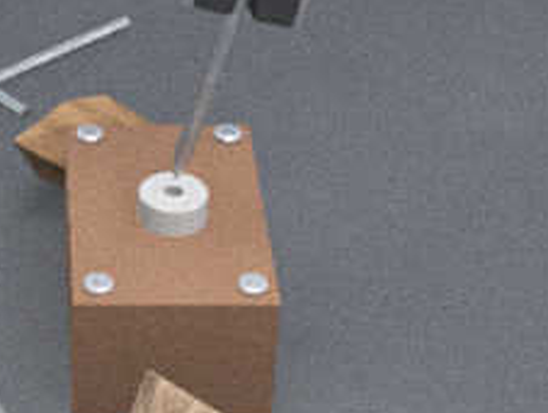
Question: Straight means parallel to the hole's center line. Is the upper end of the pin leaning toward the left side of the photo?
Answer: No
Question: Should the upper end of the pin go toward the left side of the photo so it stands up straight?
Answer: Yes
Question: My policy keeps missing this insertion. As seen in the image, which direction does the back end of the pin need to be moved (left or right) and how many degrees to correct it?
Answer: Left, 15 degrees
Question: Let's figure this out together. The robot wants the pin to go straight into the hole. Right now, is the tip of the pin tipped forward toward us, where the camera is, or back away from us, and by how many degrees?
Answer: Forward toward us, 2 degrees.
